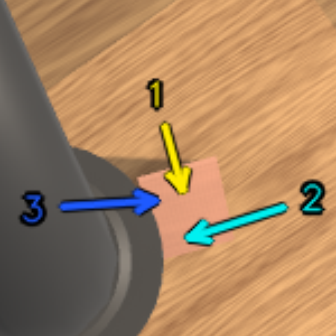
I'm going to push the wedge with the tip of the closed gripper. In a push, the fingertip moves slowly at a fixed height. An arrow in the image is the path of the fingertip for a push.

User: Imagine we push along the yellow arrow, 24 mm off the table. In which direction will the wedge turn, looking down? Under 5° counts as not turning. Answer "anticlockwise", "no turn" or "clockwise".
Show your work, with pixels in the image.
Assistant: The push goes from (164, 126) to (182, 189).
In the image, it goes mostly down.
The center of mass is at (183, 198).
The push's line passes through the center of mass.
Pushing down, through the center of mass, slides it with almost no turn.
Answer: no turn
